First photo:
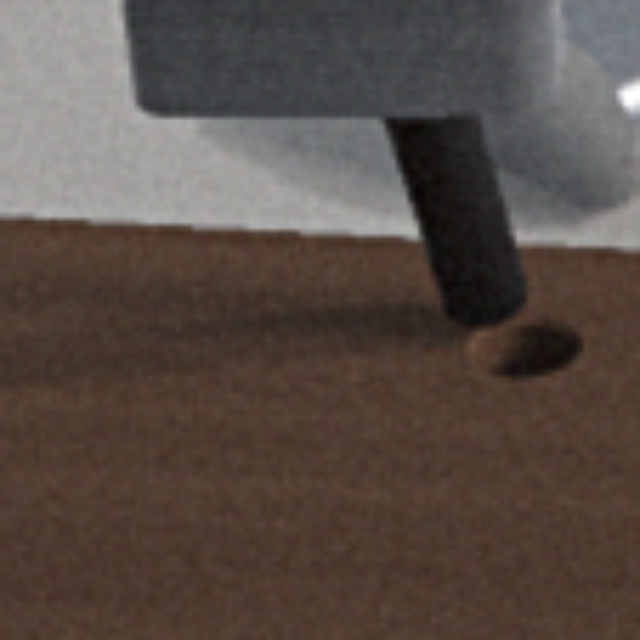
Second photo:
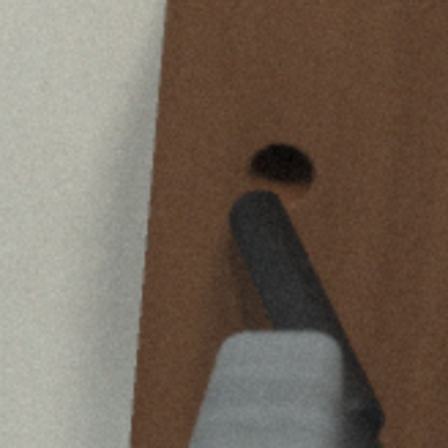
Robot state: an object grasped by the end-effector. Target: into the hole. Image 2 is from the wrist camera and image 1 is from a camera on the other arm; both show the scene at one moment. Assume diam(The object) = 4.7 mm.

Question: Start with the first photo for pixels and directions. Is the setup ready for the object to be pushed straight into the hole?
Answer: Not yet. Tilt the object's rear end 8° to the right and 20° further from the camera, pivoting on its leading end. Move the object 1.9 mm to the right and 2.3 mm nearer to the camera. Then slide it straight in.
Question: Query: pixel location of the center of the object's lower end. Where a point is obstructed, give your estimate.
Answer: (487, 299)
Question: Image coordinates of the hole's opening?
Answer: (525, 346)
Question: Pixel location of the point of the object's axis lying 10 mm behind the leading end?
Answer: (452, 186)
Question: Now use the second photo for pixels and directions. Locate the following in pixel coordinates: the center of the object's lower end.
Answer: (254, 210)
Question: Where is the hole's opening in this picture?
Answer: (280, 176)
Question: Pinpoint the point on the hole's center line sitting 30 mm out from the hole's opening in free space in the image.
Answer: (242, 414)
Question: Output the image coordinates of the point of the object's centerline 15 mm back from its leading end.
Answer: (308, 329)
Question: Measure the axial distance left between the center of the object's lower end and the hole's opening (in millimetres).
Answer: 1.7
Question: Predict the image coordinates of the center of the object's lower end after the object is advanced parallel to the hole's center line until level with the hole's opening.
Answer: (256, 199)
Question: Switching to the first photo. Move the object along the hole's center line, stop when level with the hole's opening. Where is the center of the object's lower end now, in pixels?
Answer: (488, 326)
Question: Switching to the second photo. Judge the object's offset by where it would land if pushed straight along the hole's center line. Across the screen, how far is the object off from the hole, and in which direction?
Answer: 1.7 mm to the left
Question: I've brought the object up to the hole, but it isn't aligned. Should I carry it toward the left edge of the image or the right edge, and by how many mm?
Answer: The right edge, 1.7 mm
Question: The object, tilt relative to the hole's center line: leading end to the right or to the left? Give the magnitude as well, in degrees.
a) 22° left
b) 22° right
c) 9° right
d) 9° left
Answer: a
